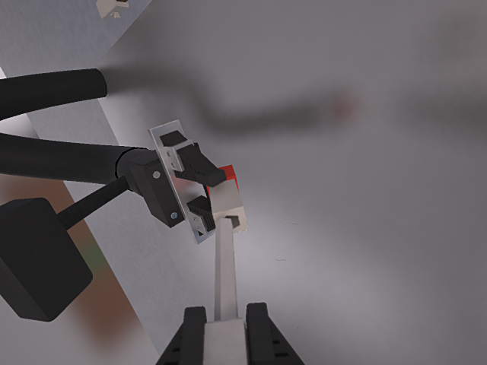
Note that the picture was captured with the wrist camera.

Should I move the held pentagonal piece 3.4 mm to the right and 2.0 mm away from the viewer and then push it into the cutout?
Not yet. Tilt the held pentagonal piece's tail end 7 degrees to the right and 7 degrees toward the viewer, pivoting on its tip. Then make that move, and slide it straight in.
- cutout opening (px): [231, 222]
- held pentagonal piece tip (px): [224, 223]
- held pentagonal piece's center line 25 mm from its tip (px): [225, 265]
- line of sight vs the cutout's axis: 38 degrees
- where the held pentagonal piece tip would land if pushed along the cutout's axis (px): [224, 221]
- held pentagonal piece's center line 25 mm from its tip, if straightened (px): [231, 258]
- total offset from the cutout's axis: 3.9 mm
